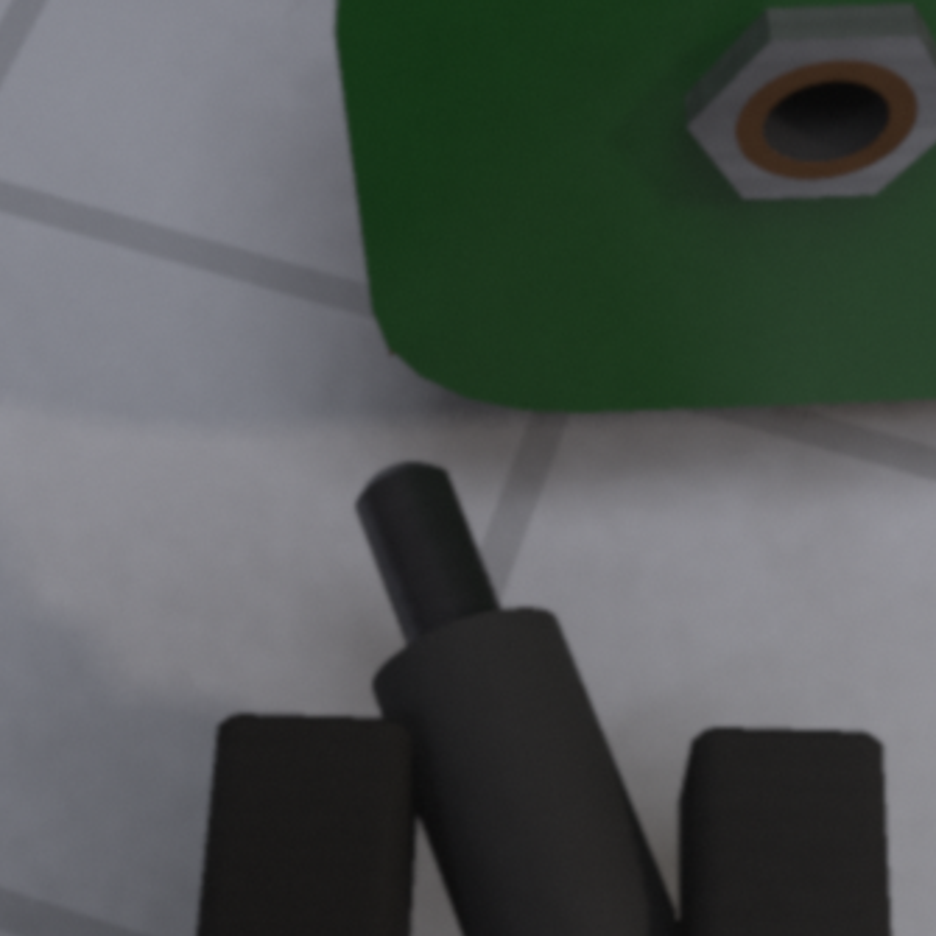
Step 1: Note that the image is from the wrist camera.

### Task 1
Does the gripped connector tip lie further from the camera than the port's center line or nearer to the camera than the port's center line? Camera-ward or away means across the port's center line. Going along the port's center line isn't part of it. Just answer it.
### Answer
further
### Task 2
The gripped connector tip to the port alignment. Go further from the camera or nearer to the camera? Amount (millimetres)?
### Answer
19.3 mm nearer
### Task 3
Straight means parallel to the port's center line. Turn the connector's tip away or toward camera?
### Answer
away
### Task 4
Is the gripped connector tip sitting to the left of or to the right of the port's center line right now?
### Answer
left
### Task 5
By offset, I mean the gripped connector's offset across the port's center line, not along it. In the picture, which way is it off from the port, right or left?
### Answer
left
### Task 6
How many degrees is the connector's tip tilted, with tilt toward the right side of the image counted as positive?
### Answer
-17°
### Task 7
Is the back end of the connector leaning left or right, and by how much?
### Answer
Right, 17°
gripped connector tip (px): (397, 479)
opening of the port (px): (826, 122)
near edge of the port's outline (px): (830, 79)
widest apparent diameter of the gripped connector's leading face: 70 px
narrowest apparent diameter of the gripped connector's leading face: 31 px
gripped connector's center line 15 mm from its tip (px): (491, 723)
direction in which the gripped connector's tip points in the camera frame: [-0.35, -0.88, 0.31]
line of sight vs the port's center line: 52 deg
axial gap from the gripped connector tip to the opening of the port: 6.3 mm
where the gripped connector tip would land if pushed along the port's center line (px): (394, 379)
